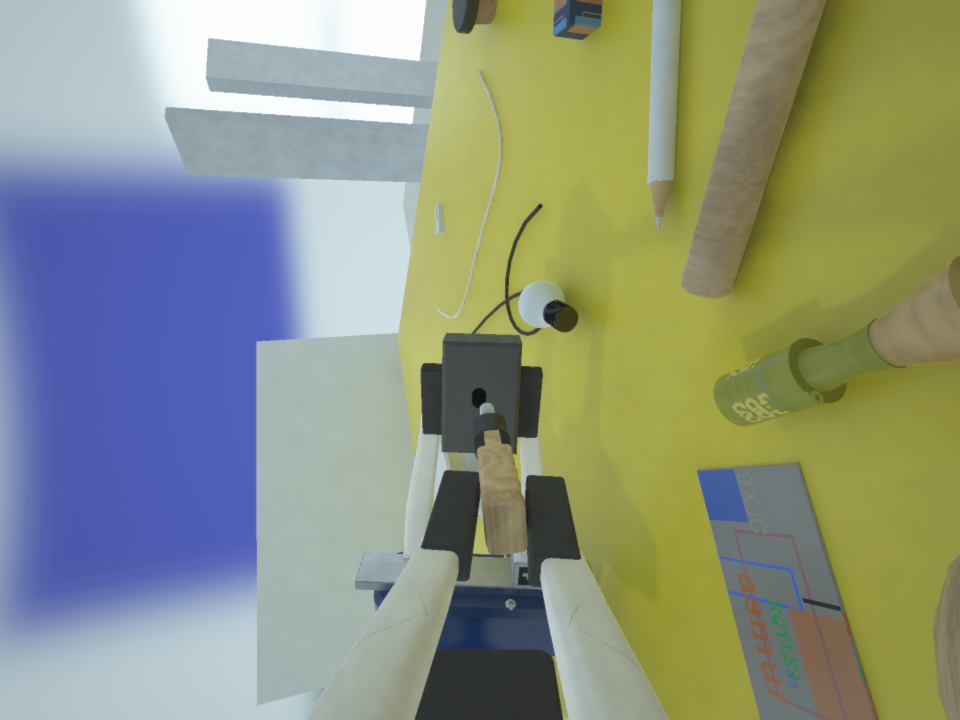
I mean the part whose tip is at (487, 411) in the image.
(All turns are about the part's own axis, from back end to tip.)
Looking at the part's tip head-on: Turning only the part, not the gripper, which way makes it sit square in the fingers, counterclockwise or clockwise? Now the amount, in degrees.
counterclockwise, 7°

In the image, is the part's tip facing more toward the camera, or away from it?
away
